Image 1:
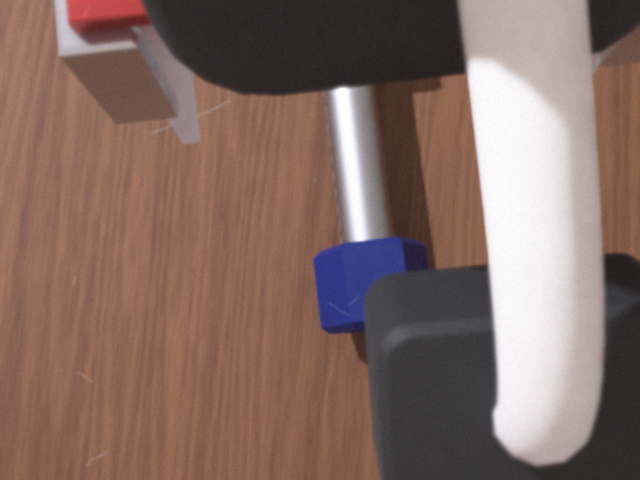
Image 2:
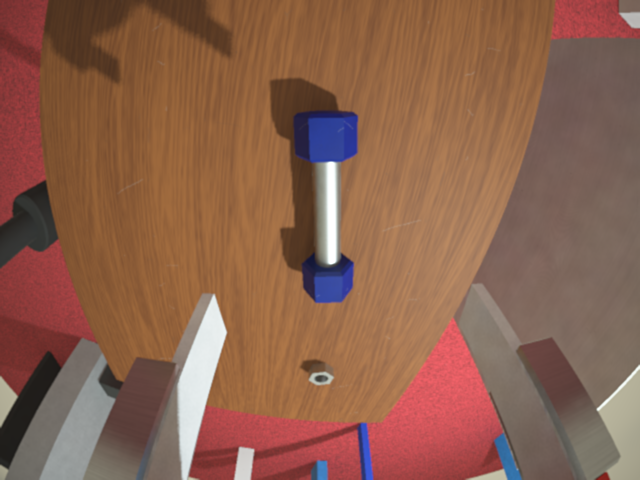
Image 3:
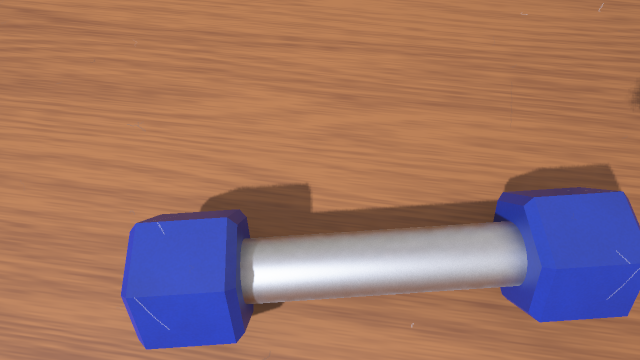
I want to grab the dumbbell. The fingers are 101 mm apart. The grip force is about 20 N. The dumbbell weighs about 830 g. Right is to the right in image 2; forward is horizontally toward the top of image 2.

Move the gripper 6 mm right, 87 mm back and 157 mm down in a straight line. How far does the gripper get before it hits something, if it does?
All the way
